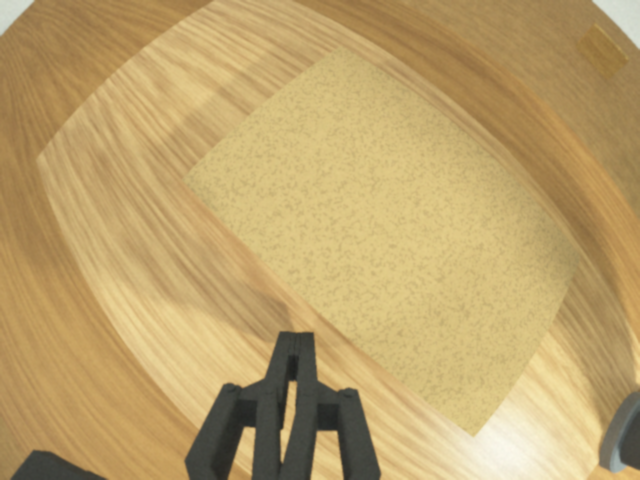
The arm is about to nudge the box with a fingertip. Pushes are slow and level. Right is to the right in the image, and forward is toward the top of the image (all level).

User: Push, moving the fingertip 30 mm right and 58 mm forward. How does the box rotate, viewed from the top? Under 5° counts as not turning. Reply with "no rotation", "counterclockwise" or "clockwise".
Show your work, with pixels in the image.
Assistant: The push goes from [297, 345] to [352, 237].
In the image, it goes mostly up.
The center of mass is at [407, 226]. Projected to the push's height, it's at [404, 229].
The push's line passes left of the center of mass.
Pushing up, left of the center of mass, turns it clockwise.
Answer: clockwise

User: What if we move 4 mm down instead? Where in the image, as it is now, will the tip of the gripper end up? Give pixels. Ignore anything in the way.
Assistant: [297, 343]

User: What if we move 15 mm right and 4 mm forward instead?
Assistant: [325, 337]

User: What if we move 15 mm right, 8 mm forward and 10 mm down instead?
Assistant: [324, 328]
